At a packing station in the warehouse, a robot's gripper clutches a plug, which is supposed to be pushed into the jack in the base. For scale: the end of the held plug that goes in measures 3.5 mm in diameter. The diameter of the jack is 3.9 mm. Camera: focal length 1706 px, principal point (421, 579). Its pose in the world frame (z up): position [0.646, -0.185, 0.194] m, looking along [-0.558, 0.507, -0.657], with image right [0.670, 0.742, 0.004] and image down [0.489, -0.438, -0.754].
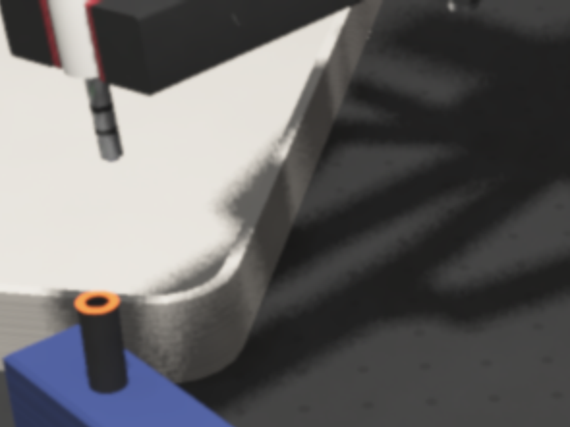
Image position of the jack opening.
(97, 302)
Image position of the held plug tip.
(112, 158)
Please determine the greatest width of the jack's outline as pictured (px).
25
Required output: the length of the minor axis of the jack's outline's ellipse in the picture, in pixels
13
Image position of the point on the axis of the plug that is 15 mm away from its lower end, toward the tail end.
(92, 59)
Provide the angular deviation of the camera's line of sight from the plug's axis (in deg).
67.2
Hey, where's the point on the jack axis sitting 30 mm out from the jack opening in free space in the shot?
(71, 120)
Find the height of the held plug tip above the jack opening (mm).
22
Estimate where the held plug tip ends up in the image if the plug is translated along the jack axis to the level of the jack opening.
(128, 287)
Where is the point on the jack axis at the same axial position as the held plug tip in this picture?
(78, 172)
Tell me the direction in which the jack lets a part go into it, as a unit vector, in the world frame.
[0.00, 0.00, -1.00]
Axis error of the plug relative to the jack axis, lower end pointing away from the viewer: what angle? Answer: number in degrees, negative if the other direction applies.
-3.9
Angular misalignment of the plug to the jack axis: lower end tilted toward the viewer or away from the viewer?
toward
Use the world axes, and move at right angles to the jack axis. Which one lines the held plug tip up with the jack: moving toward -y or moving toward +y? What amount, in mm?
6 mm -y
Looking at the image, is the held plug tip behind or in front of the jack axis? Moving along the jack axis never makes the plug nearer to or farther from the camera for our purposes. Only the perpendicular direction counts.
behind
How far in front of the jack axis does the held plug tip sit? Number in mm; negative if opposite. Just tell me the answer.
-3
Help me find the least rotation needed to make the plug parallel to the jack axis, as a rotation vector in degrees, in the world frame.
[-2, 6, 0]
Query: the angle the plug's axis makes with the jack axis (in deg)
5.9
